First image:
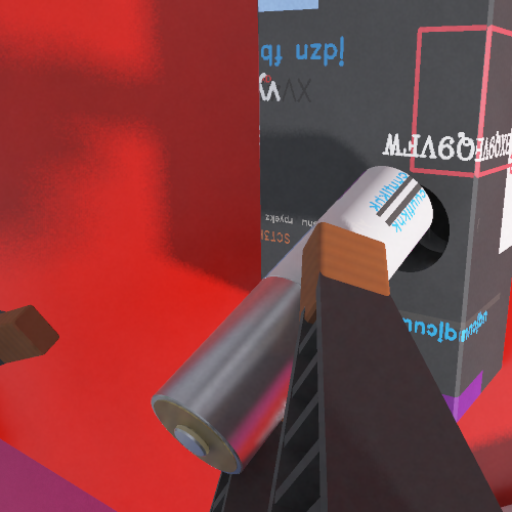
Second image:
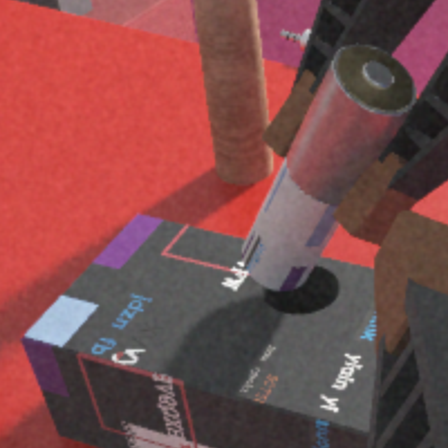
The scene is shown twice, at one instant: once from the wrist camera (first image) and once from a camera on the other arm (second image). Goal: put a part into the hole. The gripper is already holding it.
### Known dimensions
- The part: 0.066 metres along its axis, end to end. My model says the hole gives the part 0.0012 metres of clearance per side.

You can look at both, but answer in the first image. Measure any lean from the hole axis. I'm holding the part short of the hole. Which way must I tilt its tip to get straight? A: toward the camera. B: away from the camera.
B

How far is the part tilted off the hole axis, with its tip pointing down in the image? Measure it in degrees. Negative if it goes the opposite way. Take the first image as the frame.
-22

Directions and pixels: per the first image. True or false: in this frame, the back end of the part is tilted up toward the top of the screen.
False

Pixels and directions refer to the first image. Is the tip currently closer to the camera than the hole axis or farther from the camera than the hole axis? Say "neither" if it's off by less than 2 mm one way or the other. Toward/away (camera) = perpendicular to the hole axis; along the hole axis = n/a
closer

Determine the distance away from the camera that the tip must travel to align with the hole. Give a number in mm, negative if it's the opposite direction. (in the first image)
2.9
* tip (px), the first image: (394,202)
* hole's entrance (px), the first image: (406,227)
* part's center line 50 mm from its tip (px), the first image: (252,368)
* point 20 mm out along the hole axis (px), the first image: (364,244)
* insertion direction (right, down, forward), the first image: [0.51, -0.25, 0.82]
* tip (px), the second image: (275,261)
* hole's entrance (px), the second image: (300,288)
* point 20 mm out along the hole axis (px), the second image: (295,225)
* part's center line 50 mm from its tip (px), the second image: (347,129)
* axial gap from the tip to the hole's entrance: 6.9 mm
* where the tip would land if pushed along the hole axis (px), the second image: (277,282)
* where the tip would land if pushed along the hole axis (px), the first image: (408,197)

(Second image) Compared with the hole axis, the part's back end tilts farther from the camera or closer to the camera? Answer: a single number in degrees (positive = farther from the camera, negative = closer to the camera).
-18

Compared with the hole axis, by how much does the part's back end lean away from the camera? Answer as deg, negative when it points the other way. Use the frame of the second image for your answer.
-18
